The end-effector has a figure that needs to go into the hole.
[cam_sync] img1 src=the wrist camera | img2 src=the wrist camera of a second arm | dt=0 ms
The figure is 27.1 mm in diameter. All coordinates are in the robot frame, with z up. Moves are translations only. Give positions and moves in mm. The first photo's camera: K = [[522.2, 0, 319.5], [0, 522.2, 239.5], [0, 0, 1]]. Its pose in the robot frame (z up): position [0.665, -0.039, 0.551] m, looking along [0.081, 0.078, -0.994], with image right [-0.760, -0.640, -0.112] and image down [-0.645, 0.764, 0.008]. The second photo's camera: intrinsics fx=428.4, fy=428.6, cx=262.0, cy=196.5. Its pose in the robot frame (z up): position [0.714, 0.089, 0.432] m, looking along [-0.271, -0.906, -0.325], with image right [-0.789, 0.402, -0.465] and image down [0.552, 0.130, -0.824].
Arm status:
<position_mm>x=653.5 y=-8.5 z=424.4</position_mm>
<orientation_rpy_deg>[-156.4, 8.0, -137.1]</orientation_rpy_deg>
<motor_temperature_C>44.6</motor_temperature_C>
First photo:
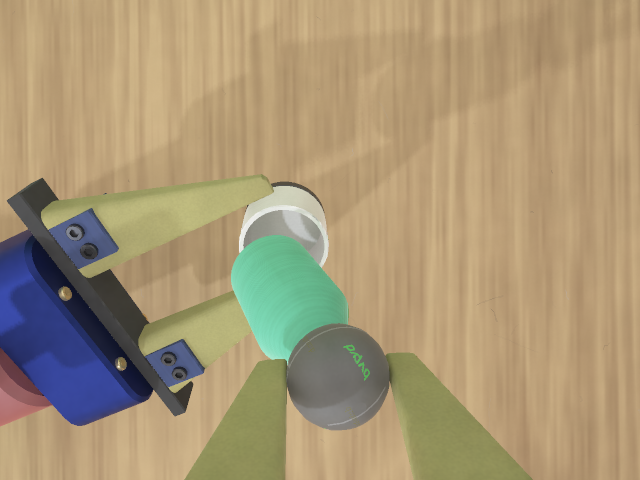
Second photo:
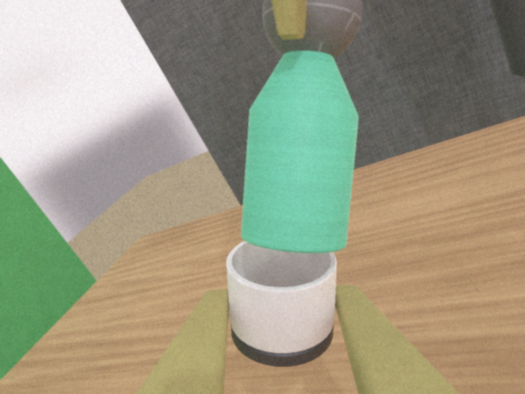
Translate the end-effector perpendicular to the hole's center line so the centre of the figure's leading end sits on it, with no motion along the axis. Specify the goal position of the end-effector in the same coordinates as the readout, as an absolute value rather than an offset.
x=653.2 y=-14.8 z=425.8
